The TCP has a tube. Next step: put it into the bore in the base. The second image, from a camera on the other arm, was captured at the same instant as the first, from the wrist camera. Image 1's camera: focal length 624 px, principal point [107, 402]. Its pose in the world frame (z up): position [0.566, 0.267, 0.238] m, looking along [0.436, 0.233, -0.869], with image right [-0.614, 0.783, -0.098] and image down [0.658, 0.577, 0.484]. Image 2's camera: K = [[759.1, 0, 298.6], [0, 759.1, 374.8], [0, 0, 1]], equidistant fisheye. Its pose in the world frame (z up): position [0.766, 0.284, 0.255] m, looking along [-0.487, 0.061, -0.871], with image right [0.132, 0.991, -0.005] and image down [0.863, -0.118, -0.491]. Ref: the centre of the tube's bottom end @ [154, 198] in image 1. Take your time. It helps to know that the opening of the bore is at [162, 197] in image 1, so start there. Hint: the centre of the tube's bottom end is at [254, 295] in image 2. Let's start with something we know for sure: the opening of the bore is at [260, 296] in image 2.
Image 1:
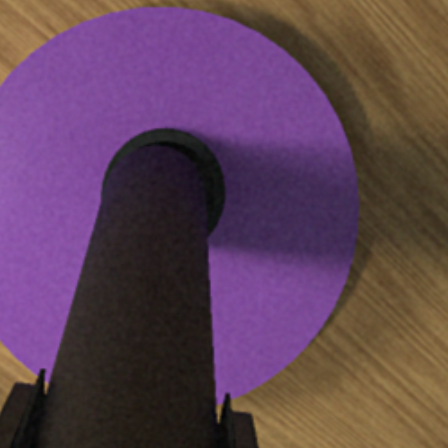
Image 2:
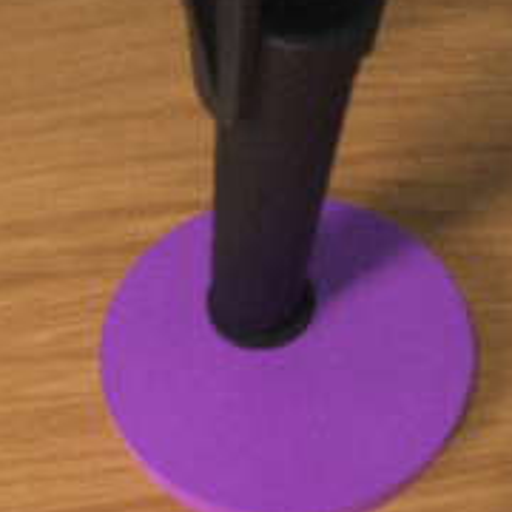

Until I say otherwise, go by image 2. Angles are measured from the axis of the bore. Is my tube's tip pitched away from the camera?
Yes.
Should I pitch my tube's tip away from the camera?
No.
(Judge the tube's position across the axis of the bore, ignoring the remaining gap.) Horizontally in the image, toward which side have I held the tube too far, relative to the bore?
The left.
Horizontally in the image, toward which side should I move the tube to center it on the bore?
The right.
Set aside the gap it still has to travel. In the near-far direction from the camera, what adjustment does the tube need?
Move it farther from the camera.
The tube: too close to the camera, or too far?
Too close
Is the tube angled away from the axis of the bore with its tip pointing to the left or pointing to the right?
left
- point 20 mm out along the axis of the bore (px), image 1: [161, 210]
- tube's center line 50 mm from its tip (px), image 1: [146, 268]
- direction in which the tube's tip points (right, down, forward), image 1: [0.10, -0.63, 0.77]
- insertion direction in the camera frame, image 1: [0.10, -0.48, 0.87]
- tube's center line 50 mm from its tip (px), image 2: [264, 220]
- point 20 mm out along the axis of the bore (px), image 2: [258, 264]
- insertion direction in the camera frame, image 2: [0.00, 0.49, 0.87]
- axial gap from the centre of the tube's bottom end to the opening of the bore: 3.4 mm
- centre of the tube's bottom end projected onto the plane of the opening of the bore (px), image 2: [255, 300]
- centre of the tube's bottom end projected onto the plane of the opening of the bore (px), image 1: [154, 195]
